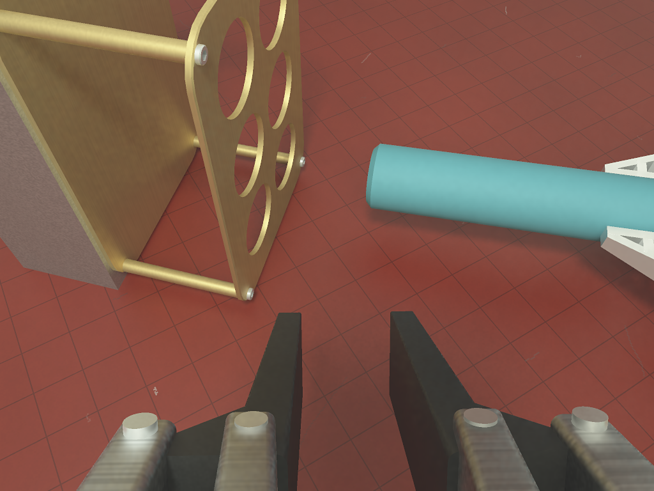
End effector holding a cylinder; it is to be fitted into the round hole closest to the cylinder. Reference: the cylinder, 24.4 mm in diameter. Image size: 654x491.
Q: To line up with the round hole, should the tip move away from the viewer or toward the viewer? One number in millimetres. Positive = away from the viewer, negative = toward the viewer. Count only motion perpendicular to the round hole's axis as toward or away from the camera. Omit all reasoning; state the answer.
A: 1.4

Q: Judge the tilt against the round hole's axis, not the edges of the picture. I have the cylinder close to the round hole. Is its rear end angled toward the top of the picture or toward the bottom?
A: Top
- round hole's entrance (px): [285, 156]
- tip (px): [370, 175]
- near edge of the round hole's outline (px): [277, 155]
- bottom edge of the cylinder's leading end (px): [366, 202]
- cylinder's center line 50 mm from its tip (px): [506, 194]
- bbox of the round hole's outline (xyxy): [275, 123, 295, 190]
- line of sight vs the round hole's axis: 76°
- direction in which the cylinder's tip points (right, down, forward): [-0.97, -0.15, 0.16]
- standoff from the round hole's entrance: 34.0 mm
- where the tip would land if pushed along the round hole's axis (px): [284, 158]
